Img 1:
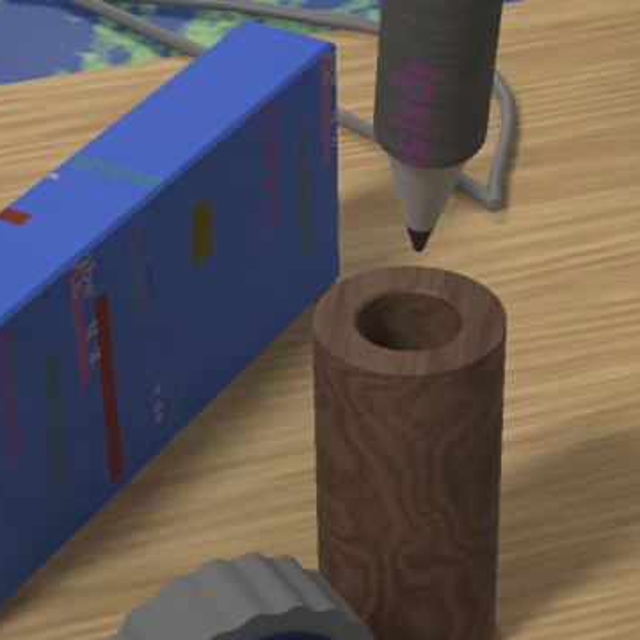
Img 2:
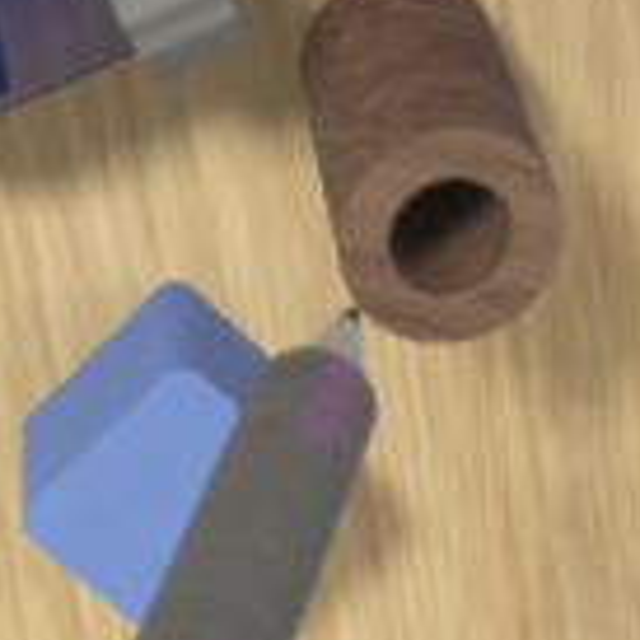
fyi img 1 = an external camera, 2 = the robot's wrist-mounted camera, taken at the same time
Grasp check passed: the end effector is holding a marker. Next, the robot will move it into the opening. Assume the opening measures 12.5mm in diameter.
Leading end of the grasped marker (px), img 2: [352, 312]
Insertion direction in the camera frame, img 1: [0.01, 0.77, 0.63]
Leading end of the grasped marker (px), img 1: [418, 248]
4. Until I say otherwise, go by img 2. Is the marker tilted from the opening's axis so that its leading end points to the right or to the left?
Right
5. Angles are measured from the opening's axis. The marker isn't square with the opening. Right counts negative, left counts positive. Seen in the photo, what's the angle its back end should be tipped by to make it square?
-16°
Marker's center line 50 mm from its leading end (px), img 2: [234, 595]
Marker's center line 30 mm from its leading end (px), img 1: [437, 45]
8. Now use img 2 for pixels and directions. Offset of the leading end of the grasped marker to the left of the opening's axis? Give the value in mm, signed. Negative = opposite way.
10.9
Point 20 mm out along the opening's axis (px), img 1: [410, 170]
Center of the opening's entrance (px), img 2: [450, 240]
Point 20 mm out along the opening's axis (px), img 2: [478, 330]
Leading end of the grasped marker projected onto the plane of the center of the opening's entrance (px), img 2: [335, 235]
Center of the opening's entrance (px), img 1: [409, 318]
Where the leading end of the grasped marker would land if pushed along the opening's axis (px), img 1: [417, 376]
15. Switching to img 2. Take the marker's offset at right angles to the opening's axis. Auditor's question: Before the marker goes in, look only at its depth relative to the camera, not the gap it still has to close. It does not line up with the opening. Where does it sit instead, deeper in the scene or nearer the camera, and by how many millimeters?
Nearer the camera, 4.3 mm
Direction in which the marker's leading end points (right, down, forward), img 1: [-0.04, 0.56, 0.82]
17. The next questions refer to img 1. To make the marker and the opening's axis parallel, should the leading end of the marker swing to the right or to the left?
Right
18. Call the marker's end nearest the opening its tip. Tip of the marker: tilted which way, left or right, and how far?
3° to the left
